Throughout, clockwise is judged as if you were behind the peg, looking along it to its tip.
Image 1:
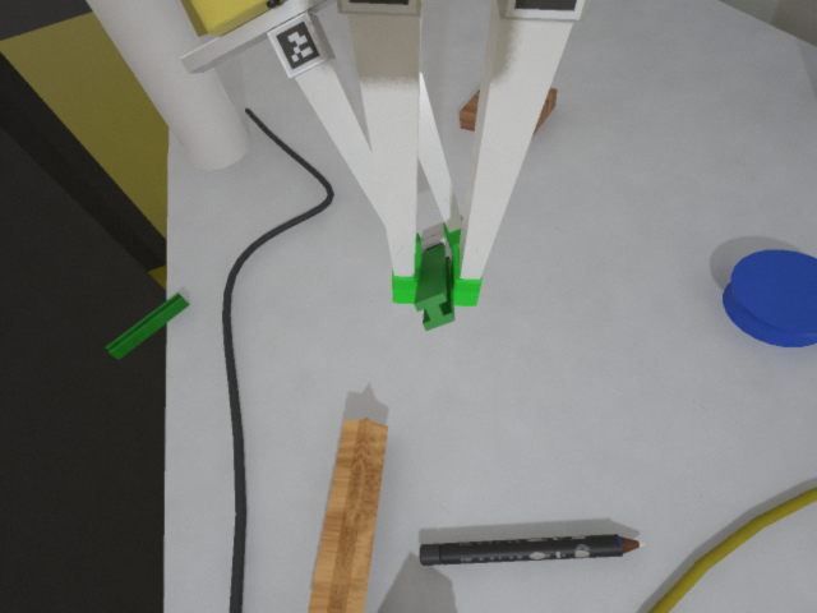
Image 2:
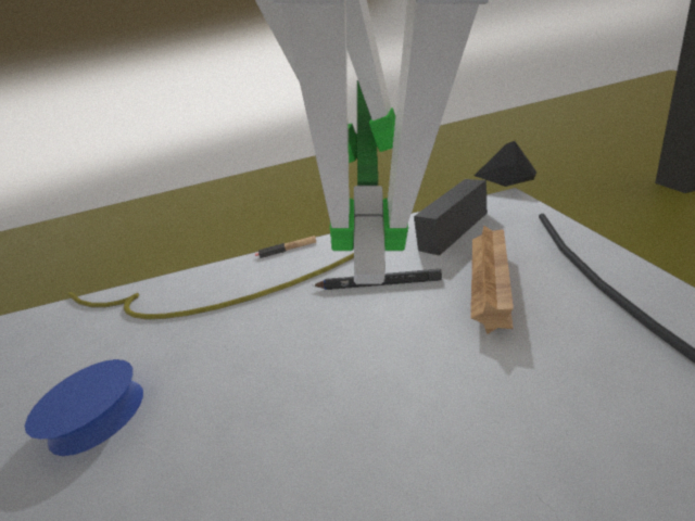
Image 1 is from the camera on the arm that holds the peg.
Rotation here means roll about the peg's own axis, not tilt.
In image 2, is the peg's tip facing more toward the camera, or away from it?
toward
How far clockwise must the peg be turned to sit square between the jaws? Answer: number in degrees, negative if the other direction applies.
+24.9
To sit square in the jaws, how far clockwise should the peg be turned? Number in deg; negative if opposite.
+24.9
